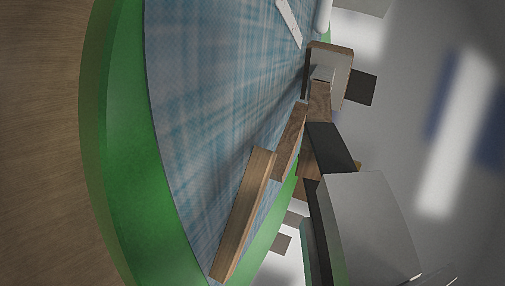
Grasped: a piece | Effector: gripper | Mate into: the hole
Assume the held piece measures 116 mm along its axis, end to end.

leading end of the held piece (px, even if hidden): (318, 91)
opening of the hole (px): (319, 90)
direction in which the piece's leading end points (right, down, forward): [0.31, -0.65, 0.70]
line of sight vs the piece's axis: 25 degrees
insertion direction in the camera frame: [0.44, -0.60, 0.67]
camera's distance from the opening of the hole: 22.6 cm
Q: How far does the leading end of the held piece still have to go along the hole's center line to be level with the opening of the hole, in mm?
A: Can't tell exactly at this size: probably 0 to 10 mm. A closer look would settle it.
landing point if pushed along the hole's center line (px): (319, 91)
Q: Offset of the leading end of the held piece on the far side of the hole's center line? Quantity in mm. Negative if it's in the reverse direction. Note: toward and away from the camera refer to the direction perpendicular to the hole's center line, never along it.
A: +0.1
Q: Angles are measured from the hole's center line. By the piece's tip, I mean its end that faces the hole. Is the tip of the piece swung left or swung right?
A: It's swung left.
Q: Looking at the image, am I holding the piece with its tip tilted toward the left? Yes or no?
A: Yes
